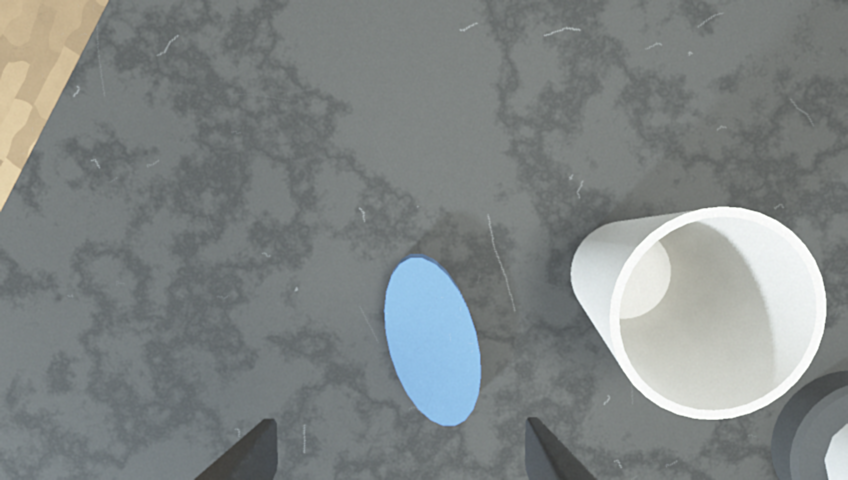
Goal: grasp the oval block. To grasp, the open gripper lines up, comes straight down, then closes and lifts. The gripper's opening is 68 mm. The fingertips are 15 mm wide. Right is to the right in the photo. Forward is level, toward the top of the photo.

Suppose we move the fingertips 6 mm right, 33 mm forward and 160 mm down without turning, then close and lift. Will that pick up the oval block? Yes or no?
No

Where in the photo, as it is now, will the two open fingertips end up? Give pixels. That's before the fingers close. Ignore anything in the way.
(361, 251) and (483, 251)

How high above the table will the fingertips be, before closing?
10 mm

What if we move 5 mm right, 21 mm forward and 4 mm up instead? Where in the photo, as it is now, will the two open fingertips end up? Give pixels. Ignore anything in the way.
(288, 372) and (546, 371)

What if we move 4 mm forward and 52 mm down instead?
(314, 366) and (498, 365)
